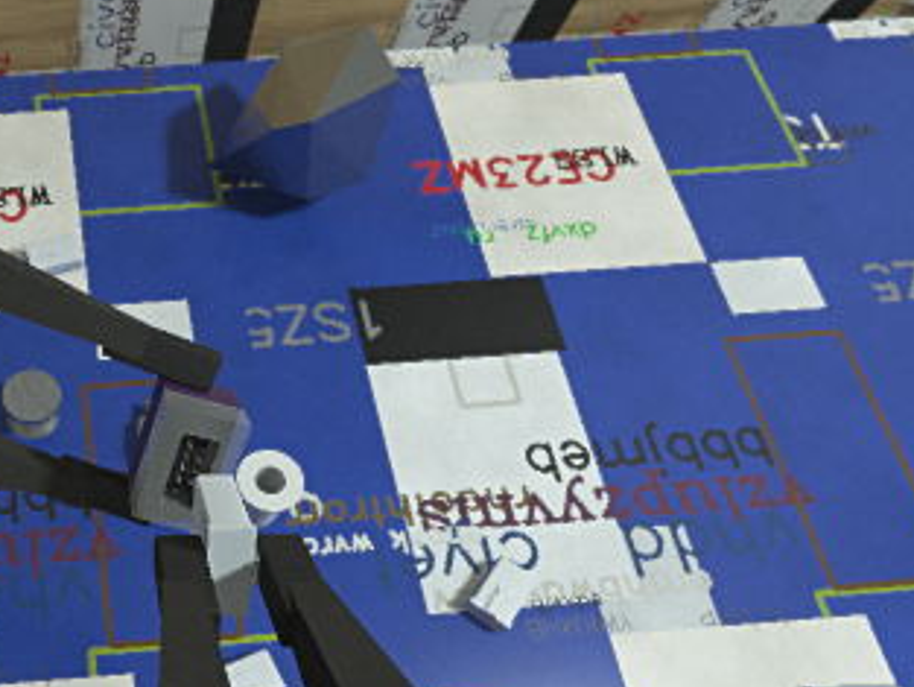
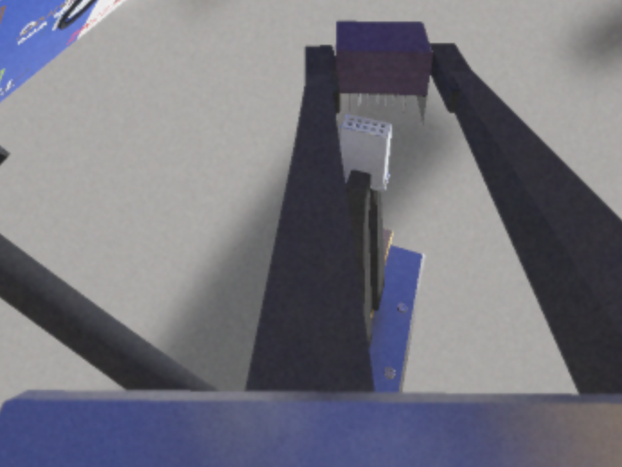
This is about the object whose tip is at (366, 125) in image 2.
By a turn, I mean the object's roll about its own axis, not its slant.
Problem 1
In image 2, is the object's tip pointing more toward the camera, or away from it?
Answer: Toward
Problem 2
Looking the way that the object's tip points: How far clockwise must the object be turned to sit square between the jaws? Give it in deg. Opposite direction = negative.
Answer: 0
